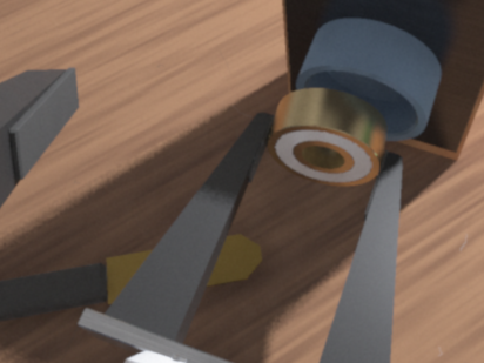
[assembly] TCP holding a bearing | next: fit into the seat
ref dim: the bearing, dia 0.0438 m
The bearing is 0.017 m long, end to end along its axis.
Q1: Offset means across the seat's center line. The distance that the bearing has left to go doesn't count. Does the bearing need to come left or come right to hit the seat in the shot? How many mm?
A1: Right, 8.1 mm
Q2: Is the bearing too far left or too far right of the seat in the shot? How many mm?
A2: Left, 8.1 mm
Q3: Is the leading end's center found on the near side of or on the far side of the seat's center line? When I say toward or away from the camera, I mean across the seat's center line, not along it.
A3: Far side
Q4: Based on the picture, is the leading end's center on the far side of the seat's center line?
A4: Yes
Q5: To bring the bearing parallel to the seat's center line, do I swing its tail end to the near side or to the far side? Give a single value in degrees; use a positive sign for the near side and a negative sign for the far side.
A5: -6
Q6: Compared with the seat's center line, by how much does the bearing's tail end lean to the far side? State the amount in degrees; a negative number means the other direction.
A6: -6
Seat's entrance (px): (360, 105)
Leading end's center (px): (332, 121)
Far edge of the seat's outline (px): (350, 128)
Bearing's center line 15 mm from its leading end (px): (324, 154)
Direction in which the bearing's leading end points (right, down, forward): [0.21, -0.79, 0.57]
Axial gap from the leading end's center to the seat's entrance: 8.5 mm
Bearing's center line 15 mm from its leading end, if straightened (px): (319, 154)
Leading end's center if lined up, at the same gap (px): (353, 123)
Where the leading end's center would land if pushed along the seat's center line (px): (338, 103)
